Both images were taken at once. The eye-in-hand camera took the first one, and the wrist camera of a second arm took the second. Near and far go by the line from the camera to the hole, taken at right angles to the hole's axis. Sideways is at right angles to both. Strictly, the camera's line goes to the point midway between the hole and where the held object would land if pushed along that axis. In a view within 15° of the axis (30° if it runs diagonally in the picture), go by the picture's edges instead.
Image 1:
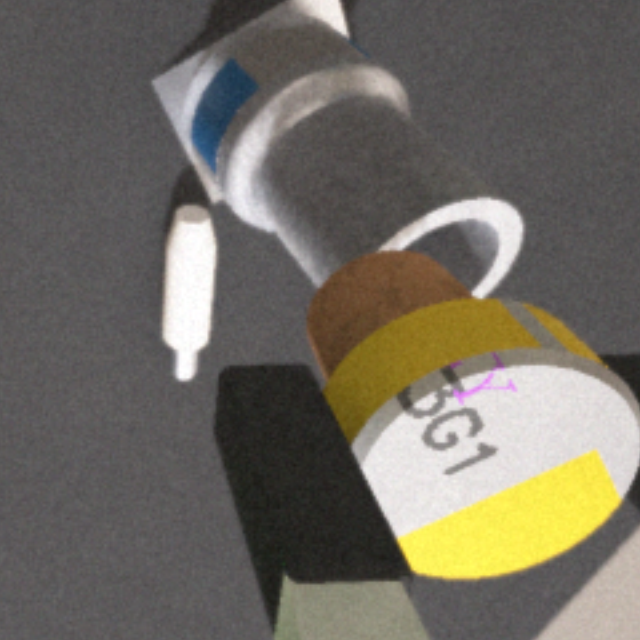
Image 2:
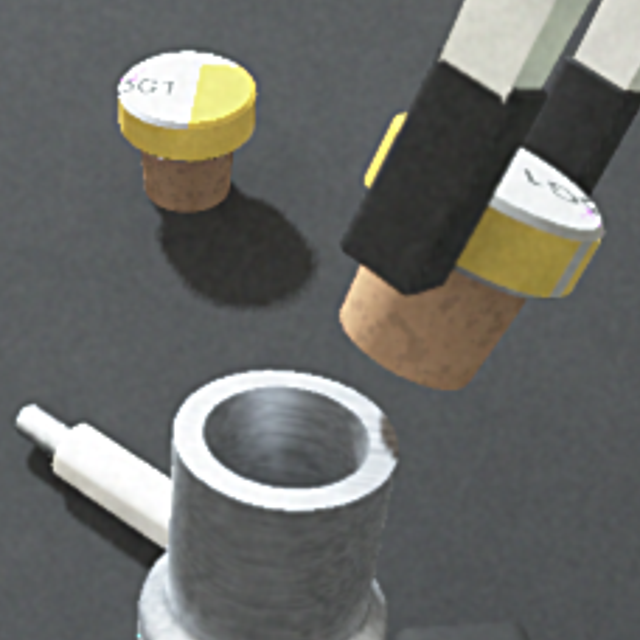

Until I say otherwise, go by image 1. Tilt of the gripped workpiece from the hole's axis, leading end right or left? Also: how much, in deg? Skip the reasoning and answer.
Right, 2 degrees
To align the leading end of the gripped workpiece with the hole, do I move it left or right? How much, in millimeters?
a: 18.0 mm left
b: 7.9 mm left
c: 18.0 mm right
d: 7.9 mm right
d
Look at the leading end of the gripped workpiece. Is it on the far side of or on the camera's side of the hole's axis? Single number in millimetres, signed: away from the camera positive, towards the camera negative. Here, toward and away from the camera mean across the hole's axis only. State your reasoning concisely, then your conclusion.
Image 1: leading end at (381,314), hole at (433,276)
Image 2: leading end at (406,344), hole at (286,435)
Let g be the gap along the axis, d the offset away from image 1's camera, and s the offset to the right in image 1
s ≈ -7.9 mm
In image 1 it looks -0.1 mm out along the axis: 0.87 g + 0.49 d + 0.02 s = -0.1
In image 2 it looks 13.0 mm across the axis (right is positive): -0.99 d + 0.15 s = 13.0
Solving: g = 8.1 mm, d = -14.3 mm
Answer: -14.3
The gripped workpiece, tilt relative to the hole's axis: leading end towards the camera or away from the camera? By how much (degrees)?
Away, 19 degrees
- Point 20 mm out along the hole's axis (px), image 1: (547,396)
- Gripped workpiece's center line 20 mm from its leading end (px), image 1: (468,439)
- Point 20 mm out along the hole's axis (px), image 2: (304,287)
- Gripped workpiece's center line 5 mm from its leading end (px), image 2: (425,310)
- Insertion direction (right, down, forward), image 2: [-0.06, 0.85, 0.53]
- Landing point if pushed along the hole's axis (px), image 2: (396,398)
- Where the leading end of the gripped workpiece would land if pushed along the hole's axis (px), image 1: (342,267)
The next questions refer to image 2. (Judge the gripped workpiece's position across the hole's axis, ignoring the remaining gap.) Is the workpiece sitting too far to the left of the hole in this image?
No
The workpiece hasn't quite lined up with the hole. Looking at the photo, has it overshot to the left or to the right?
It has overshot to the right.
